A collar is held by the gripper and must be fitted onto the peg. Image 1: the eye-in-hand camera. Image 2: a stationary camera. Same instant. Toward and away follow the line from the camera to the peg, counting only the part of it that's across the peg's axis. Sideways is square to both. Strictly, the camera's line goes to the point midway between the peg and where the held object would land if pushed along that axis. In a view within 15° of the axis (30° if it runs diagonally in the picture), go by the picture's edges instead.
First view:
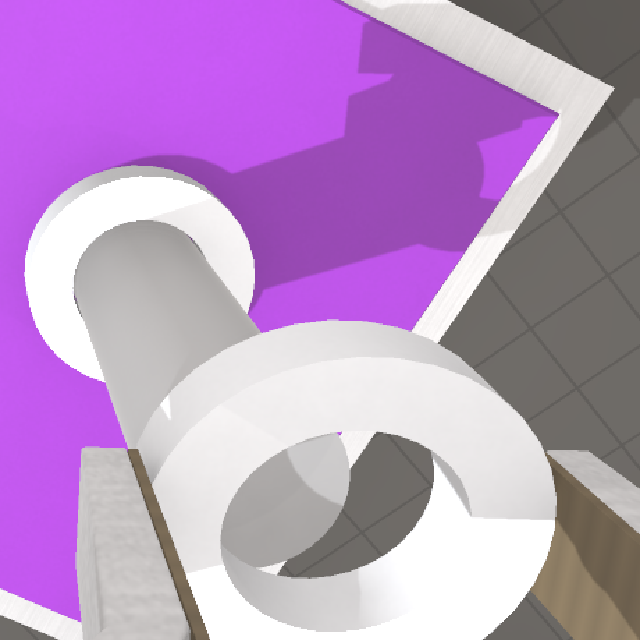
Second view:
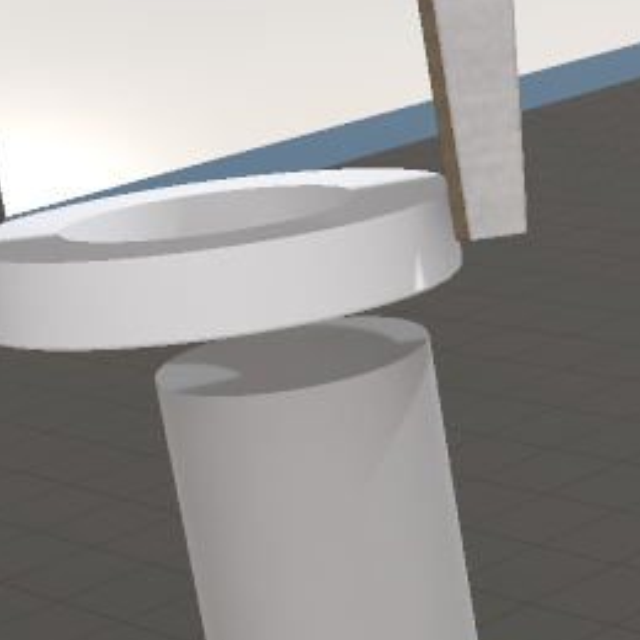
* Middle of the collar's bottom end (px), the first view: [316, 486]
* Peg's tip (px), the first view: [247, 484]
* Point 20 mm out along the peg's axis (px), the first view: [320, 620]
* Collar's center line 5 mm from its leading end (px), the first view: [336, 520]
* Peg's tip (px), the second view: [292, 354]
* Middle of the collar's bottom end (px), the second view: [221, 294]
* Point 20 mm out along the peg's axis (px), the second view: [252, 130]
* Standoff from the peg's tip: 7 mm
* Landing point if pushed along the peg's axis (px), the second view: [236, 377]
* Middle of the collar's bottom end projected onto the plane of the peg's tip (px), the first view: [289, 444]
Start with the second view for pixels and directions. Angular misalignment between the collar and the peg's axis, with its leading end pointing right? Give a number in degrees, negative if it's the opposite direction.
-2
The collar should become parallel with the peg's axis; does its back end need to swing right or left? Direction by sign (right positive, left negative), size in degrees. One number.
-2
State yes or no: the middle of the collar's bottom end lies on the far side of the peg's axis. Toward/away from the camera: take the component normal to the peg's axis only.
No
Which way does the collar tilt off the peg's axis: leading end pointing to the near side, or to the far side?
Near side
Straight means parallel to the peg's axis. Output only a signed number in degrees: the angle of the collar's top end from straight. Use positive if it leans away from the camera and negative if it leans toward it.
3
